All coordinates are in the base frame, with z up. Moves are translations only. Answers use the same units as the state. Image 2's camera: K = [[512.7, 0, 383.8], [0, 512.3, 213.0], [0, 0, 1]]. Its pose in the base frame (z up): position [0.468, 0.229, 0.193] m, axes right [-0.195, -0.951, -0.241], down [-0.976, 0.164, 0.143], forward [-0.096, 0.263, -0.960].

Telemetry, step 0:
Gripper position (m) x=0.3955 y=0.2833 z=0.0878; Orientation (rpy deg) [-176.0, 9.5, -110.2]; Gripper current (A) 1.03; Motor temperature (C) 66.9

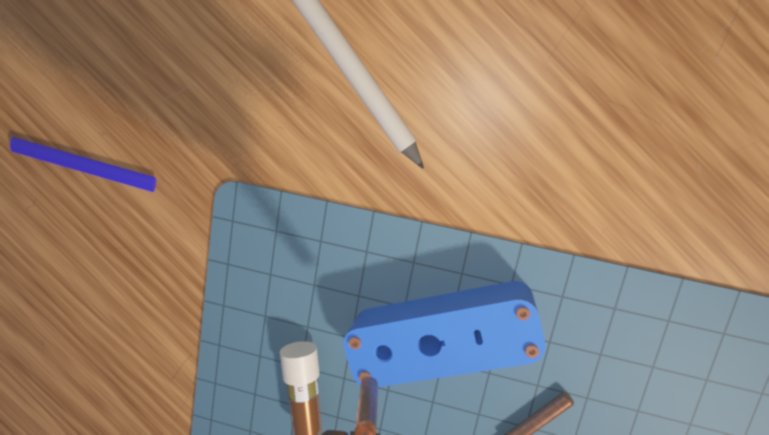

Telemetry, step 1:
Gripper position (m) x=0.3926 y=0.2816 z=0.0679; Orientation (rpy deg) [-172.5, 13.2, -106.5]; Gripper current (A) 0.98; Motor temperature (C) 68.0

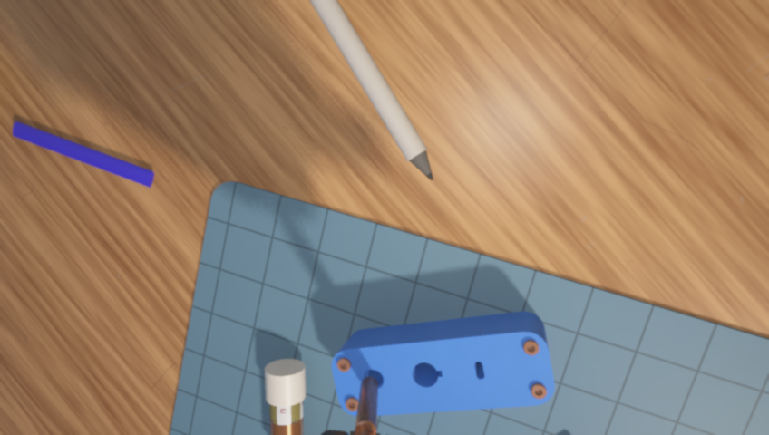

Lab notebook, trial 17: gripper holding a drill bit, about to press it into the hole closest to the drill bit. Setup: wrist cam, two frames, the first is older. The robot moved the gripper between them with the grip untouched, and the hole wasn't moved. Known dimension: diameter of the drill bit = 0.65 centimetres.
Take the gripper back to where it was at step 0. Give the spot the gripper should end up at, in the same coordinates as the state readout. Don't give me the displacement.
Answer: x=0.3955 y=0.2833 z=0.0878
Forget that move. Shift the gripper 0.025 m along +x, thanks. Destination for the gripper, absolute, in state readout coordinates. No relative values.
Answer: x=0.4176 y=0.2816 z=0.0679
